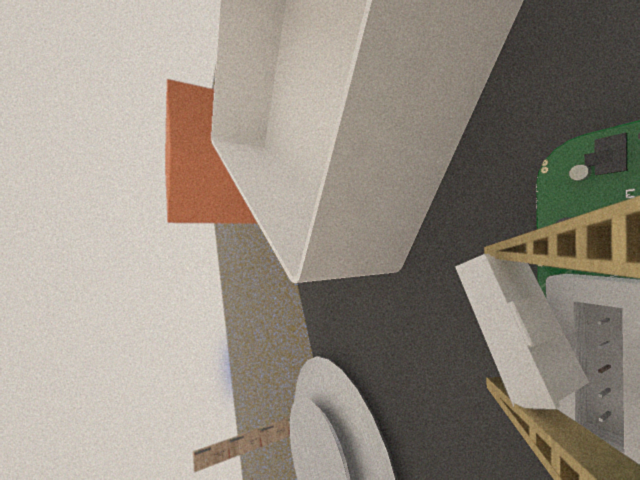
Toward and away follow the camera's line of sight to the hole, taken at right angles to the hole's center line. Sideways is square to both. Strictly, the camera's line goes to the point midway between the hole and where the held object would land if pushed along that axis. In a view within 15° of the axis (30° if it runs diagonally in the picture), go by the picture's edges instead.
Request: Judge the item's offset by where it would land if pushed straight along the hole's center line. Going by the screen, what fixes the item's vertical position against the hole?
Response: Bring it lower

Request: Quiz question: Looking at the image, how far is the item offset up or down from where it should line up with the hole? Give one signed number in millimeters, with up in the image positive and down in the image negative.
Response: +16.2 mm

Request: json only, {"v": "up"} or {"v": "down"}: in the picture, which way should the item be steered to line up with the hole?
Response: {"v": "down"}

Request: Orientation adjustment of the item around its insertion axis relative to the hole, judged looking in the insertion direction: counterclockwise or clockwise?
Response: clockwise

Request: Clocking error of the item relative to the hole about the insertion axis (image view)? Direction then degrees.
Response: CCW 24.7 deg

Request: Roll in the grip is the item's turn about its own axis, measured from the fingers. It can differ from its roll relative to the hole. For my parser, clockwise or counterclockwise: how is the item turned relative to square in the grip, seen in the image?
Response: counterclockwise

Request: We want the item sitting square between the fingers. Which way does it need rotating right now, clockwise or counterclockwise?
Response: It needs rotating clockwise, by 24.7°.

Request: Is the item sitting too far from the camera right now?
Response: Yes
